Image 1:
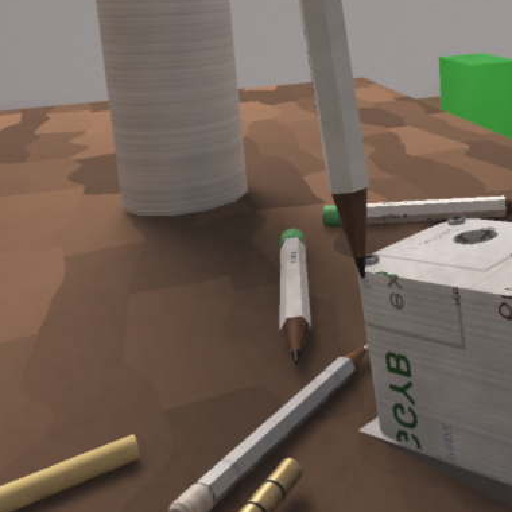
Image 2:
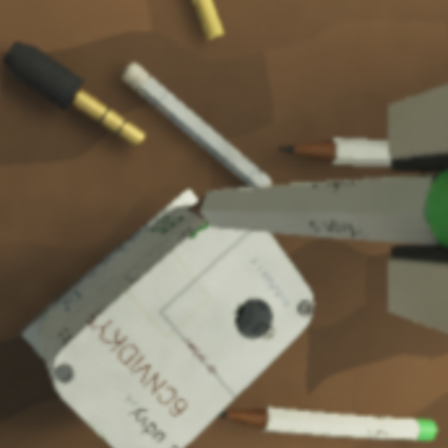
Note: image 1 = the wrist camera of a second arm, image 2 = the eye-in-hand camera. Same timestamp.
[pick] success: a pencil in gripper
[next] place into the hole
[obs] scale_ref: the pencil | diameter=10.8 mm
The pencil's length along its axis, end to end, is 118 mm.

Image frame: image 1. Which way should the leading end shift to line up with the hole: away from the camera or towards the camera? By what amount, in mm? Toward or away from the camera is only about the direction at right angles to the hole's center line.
Away, 26.0 mm

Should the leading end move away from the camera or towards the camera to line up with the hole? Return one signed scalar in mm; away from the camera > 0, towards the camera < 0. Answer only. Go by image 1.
26.0

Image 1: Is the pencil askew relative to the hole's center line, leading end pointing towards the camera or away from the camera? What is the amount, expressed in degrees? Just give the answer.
0 deg

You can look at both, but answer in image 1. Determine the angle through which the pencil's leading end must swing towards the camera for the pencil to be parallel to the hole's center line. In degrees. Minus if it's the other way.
0

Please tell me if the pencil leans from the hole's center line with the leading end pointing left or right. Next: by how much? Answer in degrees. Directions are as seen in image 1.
Right, 1 deg

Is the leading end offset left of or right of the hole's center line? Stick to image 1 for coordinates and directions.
Left

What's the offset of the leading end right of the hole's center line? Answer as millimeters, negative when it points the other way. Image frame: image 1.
-32.1
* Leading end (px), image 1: [363, 277]
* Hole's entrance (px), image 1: [475, 236]
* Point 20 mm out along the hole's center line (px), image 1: [467, 171]
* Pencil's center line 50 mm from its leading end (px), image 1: [333, 87]
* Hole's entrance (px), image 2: [254, 318]
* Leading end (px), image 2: [189, 208]
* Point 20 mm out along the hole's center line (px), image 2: [284, 331]
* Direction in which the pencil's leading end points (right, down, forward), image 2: [-0.53, 0.00, 0.85]
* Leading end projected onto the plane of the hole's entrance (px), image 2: [187, 208]
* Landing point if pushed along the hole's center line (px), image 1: [363, 283]
